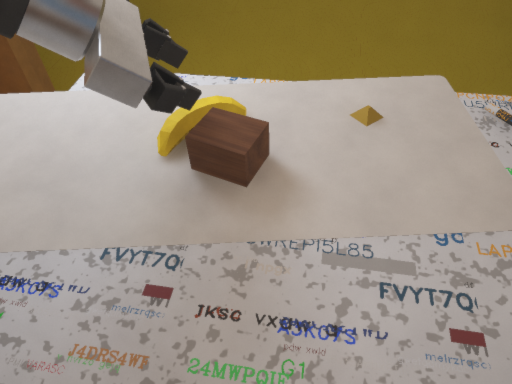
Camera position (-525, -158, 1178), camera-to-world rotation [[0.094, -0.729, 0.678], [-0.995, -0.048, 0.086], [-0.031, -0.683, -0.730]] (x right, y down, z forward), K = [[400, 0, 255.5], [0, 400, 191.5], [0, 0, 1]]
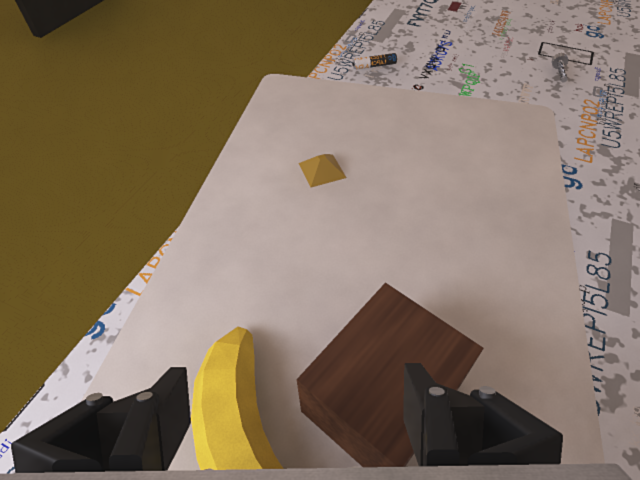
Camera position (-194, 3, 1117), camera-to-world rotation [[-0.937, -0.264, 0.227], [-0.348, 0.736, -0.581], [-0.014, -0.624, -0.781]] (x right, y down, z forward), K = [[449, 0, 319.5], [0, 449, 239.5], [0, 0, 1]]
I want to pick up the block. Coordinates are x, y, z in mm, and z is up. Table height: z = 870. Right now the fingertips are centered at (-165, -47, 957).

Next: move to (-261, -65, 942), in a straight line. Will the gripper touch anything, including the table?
No.
